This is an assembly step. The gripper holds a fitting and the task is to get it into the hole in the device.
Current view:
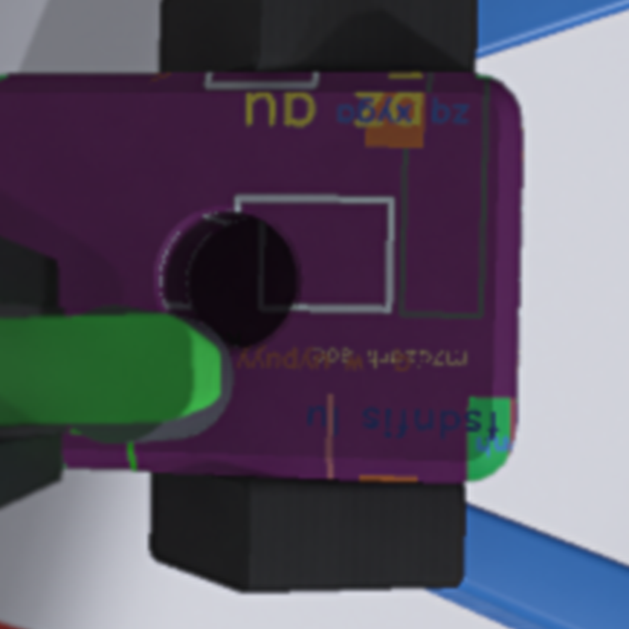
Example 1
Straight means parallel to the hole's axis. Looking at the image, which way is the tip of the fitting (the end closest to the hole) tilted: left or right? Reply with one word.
right
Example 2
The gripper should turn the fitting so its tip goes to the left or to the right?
So the tip goes to the left.
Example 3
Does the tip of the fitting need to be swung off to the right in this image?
No.
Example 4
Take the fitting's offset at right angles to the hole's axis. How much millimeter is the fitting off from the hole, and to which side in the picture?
4.2 mm to the left
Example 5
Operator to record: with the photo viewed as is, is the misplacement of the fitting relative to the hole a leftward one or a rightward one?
Leftward
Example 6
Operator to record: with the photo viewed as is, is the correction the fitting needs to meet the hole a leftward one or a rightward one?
Rightward
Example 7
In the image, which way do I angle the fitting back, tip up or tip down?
Tip up
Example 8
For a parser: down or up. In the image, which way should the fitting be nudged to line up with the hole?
up
